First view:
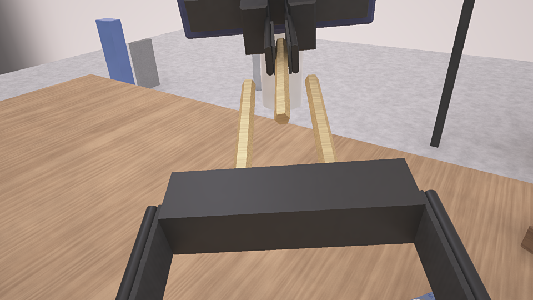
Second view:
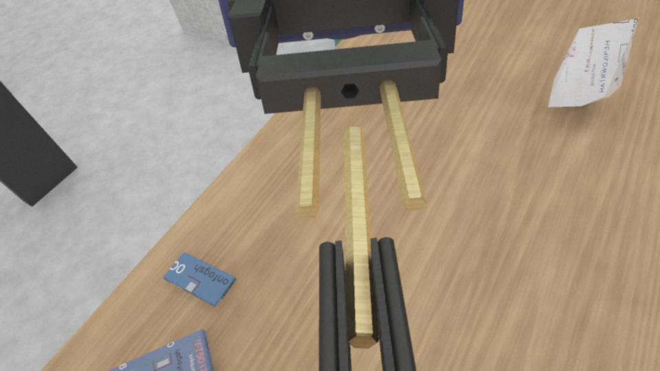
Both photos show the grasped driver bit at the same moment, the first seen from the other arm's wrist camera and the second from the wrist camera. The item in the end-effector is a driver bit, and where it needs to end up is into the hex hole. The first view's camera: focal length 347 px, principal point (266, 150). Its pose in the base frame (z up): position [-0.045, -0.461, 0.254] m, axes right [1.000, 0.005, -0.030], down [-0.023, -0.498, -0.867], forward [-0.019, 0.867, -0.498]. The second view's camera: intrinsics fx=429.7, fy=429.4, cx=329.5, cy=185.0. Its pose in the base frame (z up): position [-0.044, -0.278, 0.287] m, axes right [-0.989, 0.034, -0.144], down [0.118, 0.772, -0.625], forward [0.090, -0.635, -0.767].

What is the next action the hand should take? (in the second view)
Twist the driver bit 9° anticlockwise, as seen from its tail end. Shift the driver bit 2 mm away from the viewer. Then guide it straight in.
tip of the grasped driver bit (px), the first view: (282, 119)
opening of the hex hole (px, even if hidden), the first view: (286, 182)
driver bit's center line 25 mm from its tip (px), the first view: (281, 80)
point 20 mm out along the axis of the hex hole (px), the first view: (283, 135)
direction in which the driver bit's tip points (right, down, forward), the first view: [-0.03, 0.64, -0.77]
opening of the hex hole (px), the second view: (350, 91)
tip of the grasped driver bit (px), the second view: (353, 133)
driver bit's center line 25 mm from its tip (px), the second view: (356, 197)
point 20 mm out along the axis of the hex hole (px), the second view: (353, 125)
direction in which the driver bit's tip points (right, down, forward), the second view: [0.02, -0.65, 0.76]
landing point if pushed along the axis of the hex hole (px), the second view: (349, 86)
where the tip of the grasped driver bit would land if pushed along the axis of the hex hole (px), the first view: (285, 177)

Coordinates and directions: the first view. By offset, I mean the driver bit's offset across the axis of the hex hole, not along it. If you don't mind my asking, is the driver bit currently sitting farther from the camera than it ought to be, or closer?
closer

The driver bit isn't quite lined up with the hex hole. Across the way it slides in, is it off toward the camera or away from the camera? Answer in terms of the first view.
toward

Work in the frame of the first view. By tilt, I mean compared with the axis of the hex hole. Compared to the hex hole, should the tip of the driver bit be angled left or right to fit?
Right.

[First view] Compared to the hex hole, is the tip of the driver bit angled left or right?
Left.
